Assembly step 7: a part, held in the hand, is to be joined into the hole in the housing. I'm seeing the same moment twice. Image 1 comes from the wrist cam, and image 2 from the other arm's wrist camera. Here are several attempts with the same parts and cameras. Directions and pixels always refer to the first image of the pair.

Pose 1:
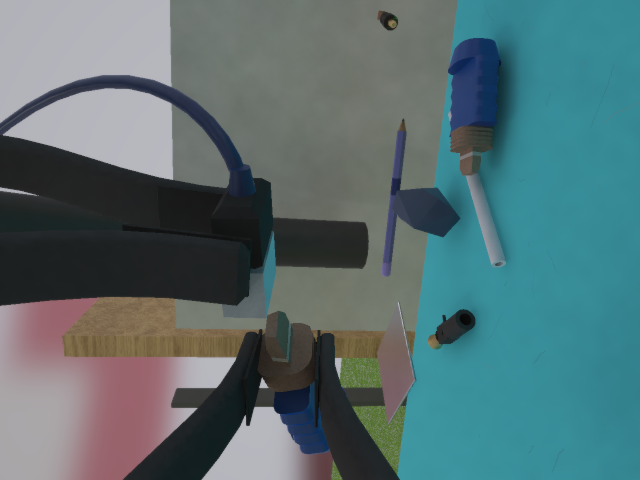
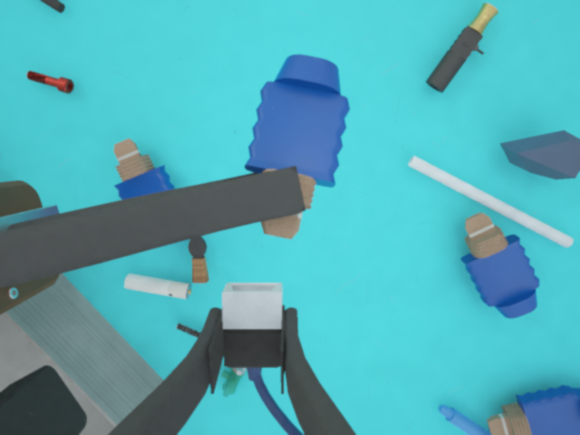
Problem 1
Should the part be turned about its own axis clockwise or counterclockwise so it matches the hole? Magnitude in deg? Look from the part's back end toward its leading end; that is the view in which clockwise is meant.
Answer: 0 degrees

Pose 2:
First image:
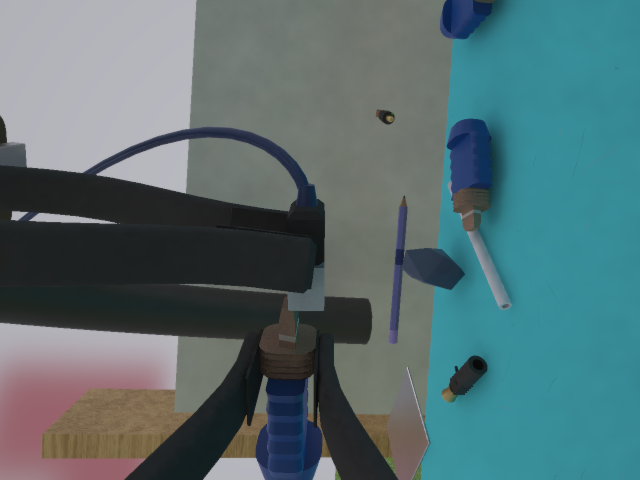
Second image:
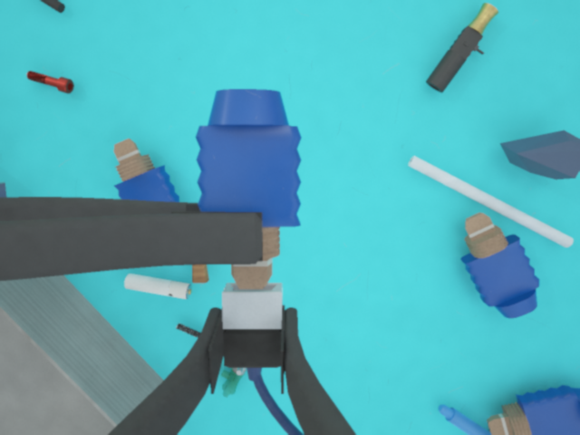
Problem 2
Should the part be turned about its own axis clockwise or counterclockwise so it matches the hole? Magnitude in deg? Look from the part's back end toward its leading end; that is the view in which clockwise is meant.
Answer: Clockwise, 1 degree

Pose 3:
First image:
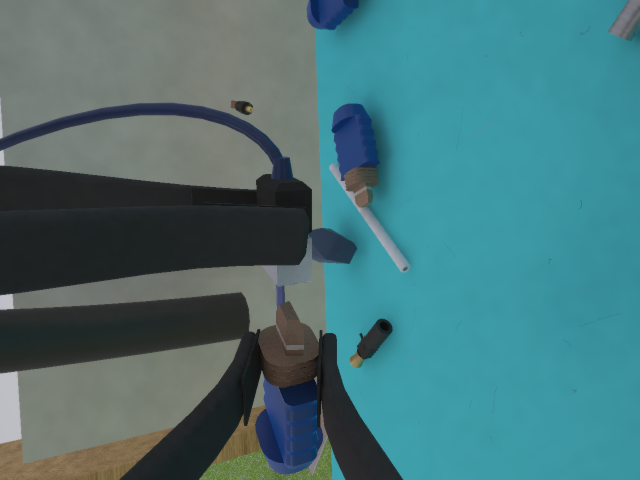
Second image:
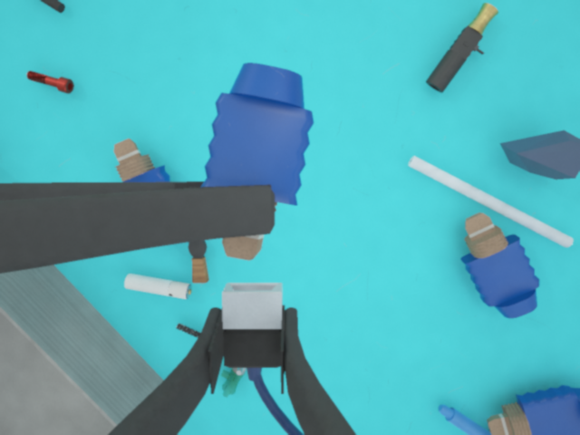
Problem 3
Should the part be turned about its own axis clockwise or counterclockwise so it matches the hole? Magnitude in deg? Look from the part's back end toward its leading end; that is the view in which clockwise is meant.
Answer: Clockwise, 1 degree

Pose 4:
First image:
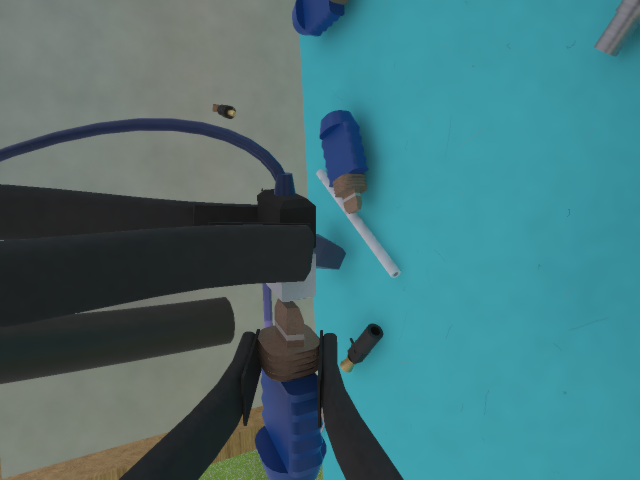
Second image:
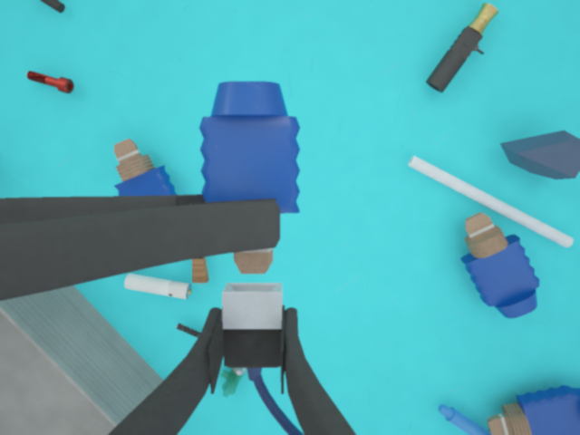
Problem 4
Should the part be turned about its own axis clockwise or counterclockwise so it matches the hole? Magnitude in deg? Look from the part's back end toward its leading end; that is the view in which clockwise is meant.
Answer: 0 degrees
